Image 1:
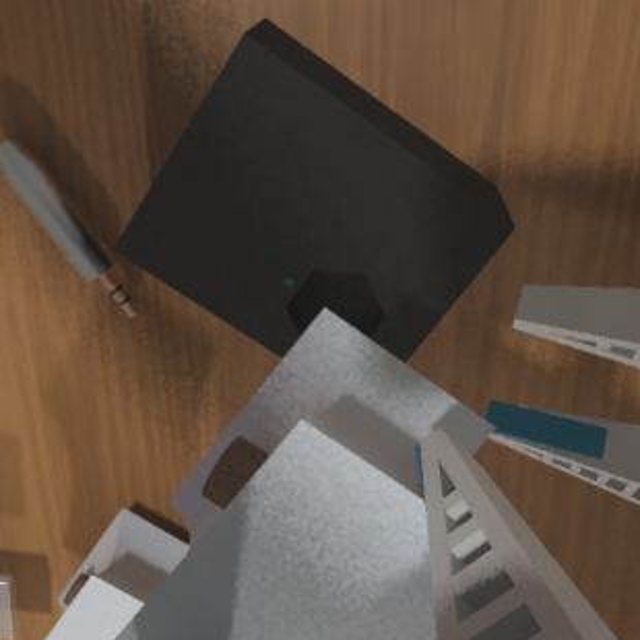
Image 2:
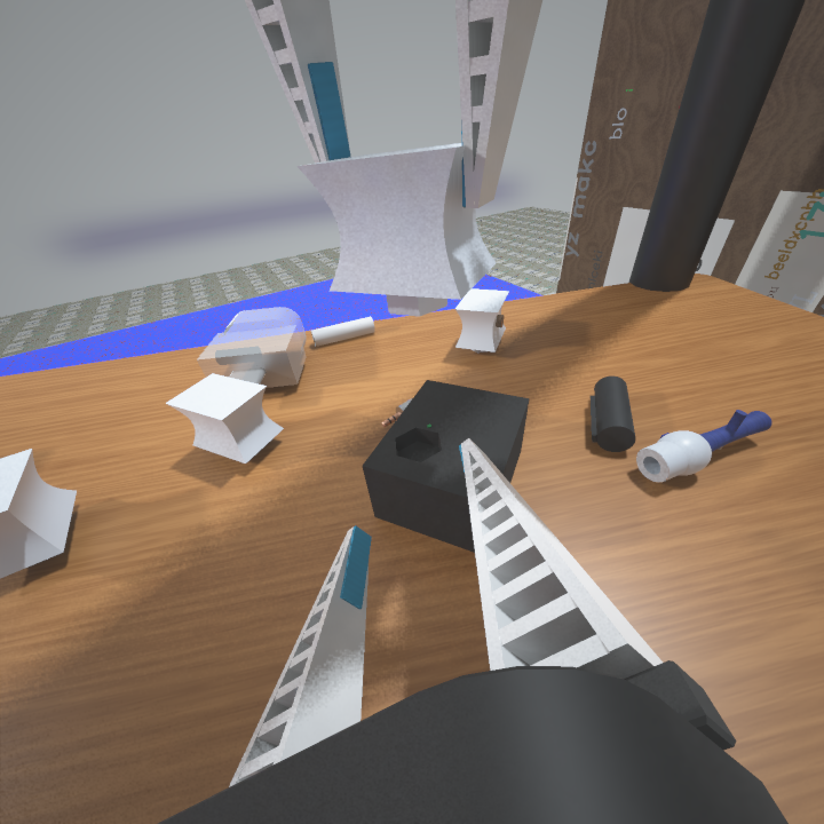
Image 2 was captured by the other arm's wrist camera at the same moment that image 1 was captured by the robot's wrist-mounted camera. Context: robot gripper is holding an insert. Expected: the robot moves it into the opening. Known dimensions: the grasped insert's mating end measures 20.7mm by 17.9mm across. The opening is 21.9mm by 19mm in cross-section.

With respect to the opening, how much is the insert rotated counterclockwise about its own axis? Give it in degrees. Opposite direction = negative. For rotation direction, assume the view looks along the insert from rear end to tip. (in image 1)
-2

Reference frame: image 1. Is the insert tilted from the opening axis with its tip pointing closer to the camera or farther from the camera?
closer

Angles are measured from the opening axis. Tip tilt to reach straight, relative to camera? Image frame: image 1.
2° away from the camera.

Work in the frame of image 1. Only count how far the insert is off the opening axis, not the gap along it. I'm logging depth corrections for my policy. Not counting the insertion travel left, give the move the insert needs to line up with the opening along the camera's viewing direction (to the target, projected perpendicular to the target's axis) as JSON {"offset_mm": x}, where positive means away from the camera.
{"offset_mm": 4.0}

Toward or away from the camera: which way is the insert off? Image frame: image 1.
Toward the camera
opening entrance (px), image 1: (335, 312)
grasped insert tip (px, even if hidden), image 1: (330, 436)
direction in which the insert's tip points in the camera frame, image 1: [0.08, -0.46, 0.88]
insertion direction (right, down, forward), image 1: [0.05, -0.43, 0.90]
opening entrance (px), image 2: (418, 443)
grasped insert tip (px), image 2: (417, 304)
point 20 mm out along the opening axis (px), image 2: (414, 406)
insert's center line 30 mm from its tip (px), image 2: (405, 191)
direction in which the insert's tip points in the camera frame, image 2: [0.11, 0.78, 0.62]
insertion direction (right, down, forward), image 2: [0.07, 0.77, 0.64]
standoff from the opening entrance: 61.0 mm
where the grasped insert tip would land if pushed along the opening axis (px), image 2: (427, 445)
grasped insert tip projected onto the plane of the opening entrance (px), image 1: (345, 296)
